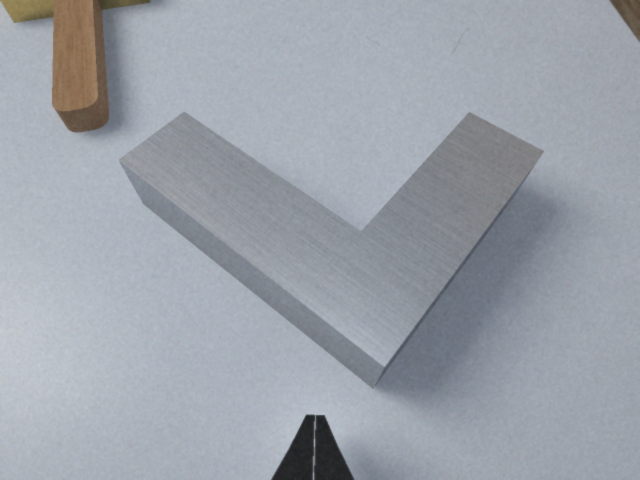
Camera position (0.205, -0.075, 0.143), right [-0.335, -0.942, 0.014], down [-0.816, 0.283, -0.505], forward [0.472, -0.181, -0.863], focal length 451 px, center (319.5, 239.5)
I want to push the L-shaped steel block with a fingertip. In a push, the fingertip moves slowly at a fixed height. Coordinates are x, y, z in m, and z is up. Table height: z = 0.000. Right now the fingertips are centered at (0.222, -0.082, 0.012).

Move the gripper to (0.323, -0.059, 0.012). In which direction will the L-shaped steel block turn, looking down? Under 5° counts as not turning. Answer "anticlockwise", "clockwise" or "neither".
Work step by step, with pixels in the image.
The push goes from (314, 427) to (167, 170).
In the image, it goes mostly up.
The center of mass is at (340, 228).
The push's line passes left of the center of mass.
Pushing up, left of the center of mass, turns it clockwise.
Answer: clockwise

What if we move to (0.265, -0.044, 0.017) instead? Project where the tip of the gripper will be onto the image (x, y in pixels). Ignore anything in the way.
(144, 320)

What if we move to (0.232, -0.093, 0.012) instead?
(341, 374)

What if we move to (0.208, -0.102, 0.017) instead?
(409, 450)

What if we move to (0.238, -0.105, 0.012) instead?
(372, 343)

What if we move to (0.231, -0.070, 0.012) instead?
(263, 407)

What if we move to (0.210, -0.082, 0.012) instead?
(329, 473)
